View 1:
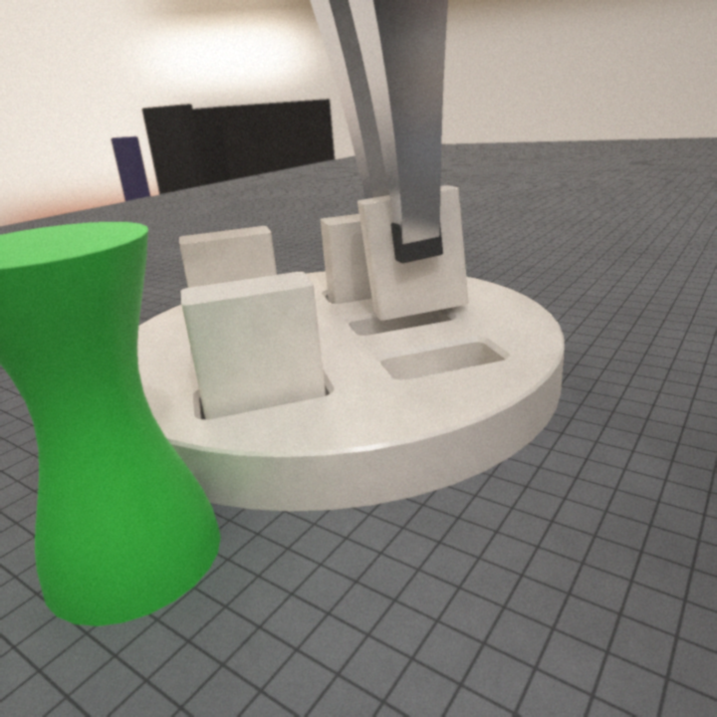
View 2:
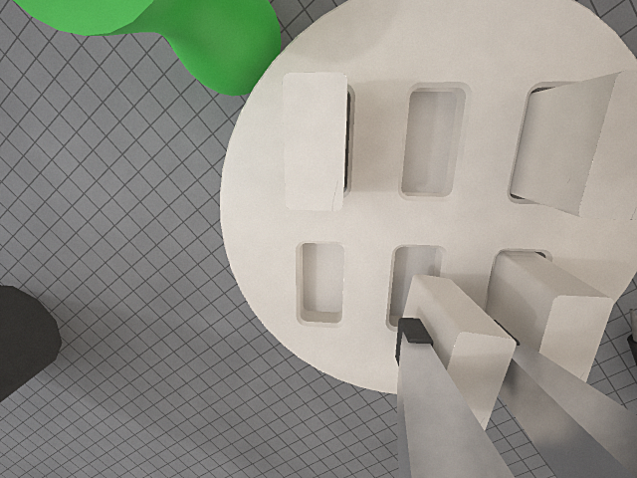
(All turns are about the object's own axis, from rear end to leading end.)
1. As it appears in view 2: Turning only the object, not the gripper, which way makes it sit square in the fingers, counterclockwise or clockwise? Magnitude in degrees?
counterclockwise, 8°
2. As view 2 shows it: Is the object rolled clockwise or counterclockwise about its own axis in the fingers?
clockwise
